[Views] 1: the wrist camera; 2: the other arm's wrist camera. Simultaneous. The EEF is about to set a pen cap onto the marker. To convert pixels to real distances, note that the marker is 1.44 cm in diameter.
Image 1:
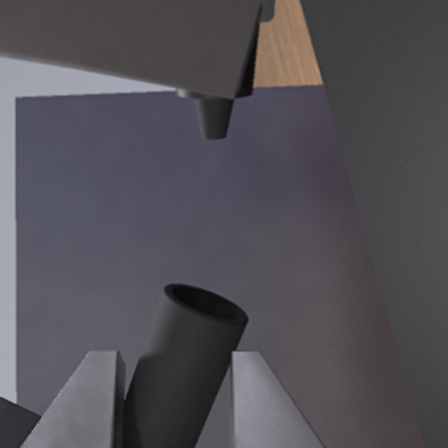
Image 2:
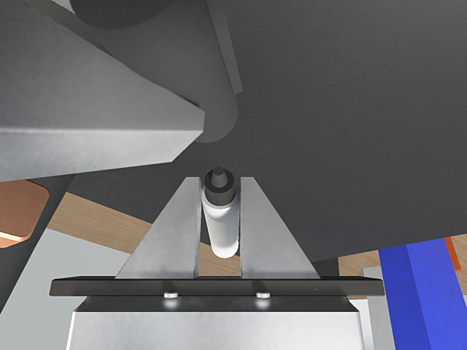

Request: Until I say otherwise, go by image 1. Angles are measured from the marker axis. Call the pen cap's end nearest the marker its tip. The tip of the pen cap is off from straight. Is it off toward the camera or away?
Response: away

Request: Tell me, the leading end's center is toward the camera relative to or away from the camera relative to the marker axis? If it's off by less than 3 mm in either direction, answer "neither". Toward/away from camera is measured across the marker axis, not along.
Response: neither

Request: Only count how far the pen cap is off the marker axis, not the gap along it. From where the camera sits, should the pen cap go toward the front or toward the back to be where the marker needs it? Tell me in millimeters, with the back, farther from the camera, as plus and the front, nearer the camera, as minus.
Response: +2 mm

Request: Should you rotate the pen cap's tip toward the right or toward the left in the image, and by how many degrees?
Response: Toward the left, 20°

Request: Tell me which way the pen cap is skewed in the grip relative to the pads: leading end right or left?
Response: right
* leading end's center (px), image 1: (207, 302)
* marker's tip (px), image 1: (214, 136)
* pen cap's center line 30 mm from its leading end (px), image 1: (160, 421)
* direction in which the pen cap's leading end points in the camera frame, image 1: [0.34, -0.87, -0.37]
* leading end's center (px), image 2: (207, 114)
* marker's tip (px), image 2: (218, 171)
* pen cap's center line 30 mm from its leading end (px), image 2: (167, 42)
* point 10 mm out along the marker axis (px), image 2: (217, 156)
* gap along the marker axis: 32 mm
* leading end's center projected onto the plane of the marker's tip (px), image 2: (214, 173)
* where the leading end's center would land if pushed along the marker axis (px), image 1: (207, 138)

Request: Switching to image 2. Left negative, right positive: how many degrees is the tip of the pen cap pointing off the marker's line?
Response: 12°
